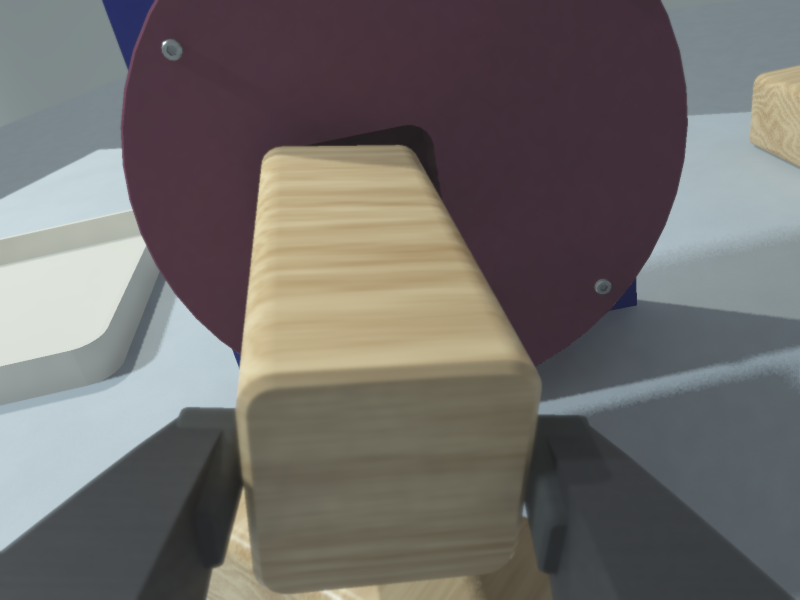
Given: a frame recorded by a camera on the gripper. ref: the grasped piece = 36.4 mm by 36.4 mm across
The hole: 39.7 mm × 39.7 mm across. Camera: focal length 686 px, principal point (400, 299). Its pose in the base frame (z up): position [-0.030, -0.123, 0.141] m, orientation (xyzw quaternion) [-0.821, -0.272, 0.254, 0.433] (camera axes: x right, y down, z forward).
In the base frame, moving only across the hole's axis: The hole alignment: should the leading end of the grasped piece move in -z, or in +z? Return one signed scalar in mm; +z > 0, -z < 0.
-3.3
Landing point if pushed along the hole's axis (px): (341, 203)
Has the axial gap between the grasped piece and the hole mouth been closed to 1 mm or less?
No
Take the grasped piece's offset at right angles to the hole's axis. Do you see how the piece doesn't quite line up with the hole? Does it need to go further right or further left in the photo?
It needs to go further right.
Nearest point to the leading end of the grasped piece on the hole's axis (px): (367, 226)
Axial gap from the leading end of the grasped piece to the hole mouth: 9.8 mm
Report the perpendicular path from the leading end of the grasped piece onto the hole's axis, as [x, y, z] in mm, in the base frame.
[3.9, 4.2, -3.3]
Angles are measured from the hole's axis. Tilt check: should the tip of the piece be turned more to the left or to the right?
right
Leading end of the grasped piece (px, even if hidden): (341, 218)
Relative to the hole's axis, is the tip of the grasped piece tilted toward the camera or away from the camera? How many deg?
0.9° away
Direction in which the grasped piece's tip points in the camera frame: [-0.14, -0.47, 0.87]
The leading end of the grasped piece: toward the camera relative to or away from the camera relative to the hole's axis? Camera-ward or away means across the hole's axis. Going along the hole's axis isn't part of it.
Toward
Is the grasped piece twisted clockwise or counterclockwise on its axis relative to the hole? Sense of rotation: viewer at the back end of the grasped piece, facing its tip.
Clockwise
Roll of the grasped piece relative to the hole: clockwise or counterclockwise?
Clockwise
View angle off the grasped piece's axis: 22.0°
